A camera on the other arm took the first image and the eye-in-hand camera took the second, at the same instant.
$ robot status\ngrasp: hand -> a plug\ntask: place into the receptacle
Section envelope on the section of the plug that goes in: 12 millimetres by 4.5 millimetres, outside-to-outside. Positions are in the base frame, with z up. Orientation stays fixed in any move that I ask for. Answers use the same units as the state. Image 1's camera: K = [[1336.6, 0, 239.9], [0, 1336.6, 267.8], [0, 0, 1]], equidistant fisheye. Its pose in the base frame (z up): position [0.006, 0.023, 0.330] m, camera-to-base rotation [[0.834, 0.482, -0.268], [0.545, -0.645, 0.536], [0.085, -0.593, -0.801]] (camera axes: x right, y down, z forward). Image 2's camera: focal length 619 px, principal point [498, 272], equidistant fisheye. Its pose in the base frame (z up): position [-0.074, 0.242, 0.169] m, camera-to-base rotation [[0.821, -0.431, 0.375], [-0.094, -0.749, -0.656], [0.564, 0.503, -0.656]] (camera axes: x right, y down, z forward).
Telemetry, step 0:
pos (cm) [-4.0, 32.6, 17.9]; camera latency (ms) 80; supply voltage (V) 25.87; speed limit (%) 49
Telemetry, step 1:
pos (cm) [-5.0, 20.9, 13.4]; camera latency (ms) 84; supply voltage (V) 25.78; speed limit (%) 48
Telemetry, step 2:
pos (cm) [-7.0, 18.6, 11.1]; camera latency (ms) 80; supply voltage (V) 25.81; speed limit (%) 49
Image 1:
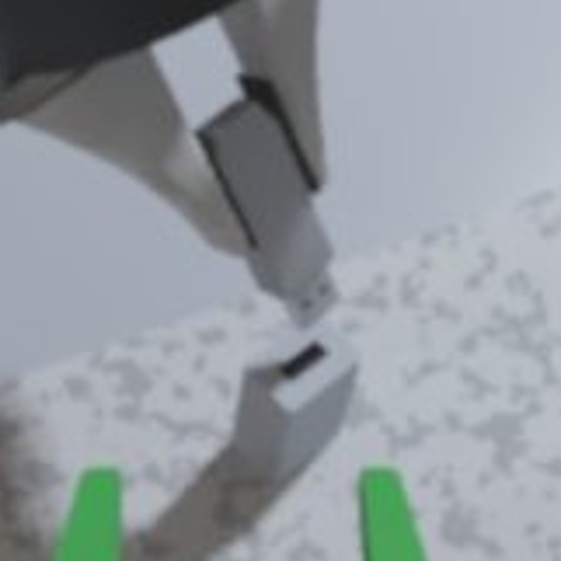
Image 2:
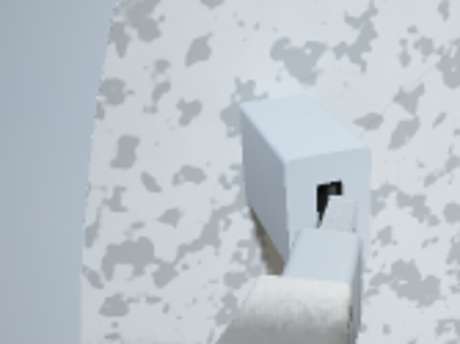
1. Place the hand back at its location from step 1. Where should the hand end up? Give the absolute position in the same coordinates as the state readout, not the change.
[-5.0, 20.9, 13.4]
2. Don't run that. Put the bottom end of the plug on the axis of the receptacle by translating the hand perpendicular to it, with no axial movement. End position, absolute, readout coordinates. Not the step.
[-6.9, 18.1, 11.1]
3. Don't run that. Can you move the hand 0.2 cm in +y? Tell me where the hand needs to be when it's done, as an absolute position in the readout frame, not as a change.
[-7.0, 18.8, 11.1]
